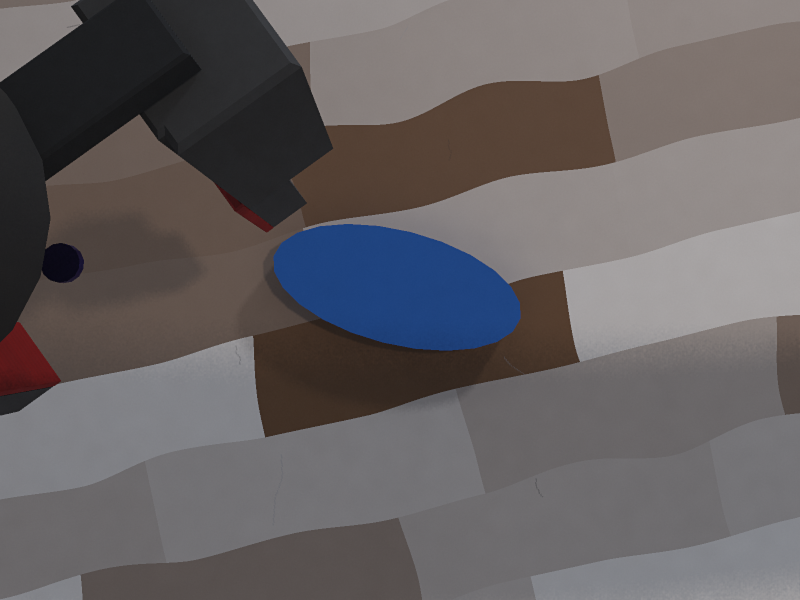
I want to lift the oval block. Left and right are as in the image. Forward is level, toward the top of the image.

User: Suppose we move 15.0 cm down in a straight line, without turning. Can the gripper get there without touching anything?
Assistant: No.
